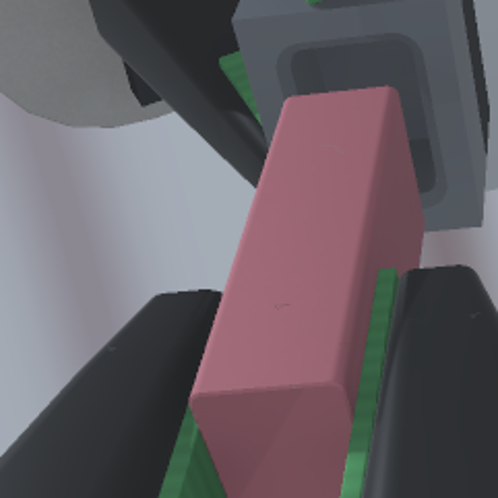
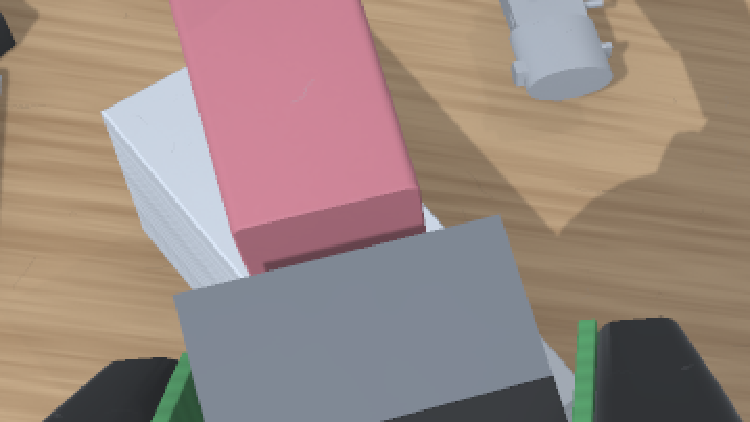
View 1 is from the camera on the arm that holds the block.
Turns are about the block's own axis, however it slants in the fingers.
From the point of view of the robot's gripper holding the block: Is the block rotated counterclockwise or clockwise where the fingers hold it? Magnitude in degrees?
0 degrees

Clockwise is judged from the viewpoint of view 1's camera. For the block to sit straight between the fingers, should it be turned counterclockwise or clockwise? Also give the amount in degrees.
0 degrees
